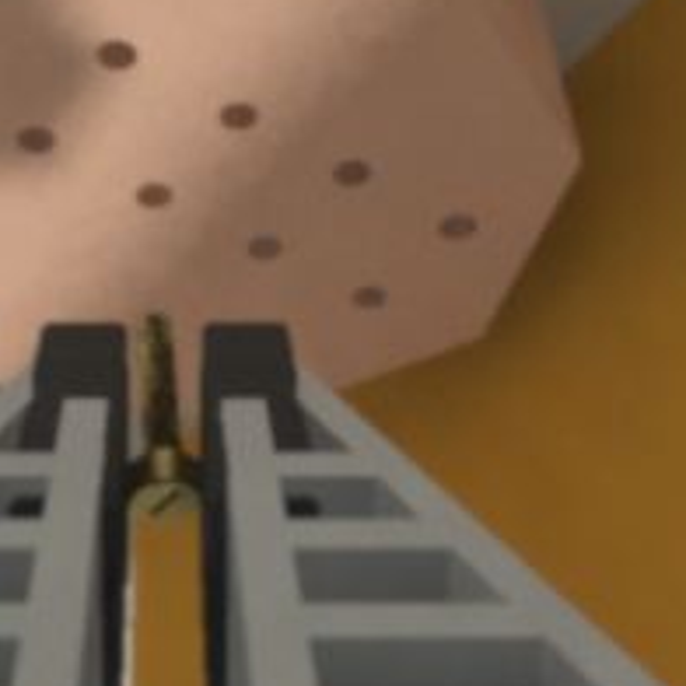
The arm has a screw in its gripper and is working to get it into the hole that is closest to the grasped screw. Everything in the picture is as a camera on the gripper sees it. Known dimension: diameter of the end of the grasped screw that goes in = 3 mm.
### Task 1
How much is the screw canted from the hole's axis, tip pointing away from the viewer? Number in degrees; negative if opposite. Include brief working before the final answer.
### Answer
Tip at (154,322)
10 mm back along its center line: (161,428)
If it were straight, that would be at (154,428)
The difference has a component of 0.1 px toward the viewer
At about 7.46 px/mm, that's 0.1 / 7.46 = 0.0 mm
Its back end leans asin(0.0 / 10) = 0° that way
Final answer: 0
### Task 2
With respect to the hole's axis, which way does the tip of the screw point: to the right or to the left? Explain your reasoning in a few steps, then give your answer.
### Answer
Tip at (154,322)
10 mm back along its center line: (161,428)
If it were straight, that would be at (154,428)
The difference has a component of 7.1 px to the right
At about 12.95 px/mm, that's 7.1 / 12.95 = 0.5 mm
Its back end leans asin(0.5 / 10) = 3° that way, so its tip points to the left
Final answer: Left
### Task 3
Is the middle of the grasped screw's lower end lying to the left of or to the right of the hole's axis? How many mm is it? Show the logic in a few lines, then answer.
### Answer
Tip at (154,322), hole at (154,196)
Gap along the axis ≈ 13.1 mm
Pushed straight in, it lands at (155,200)
Its miss has a component of 1.4 px to the right
Scale that way ≈ 11.38 px/mm
Offset = 1.4 / 11.38 = 0.1 mm
Final answer: 0.1 mm right
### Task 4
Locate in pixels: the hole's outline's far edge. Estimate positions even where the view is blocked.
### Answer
(154,208)
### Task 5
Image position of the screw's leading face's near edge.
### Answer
(154,311)
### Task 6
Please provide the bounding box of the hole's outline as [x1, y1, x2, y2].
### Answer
[135, 183, 173, 208]
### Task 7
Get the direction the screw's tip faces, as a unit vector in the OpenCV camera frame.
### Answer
[-0.05, -0.64, 0.76]
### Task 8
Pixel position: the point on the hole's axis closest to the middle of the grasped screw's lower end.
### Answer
(153,318)
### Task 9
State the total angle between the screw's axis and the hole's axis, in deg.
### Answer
3
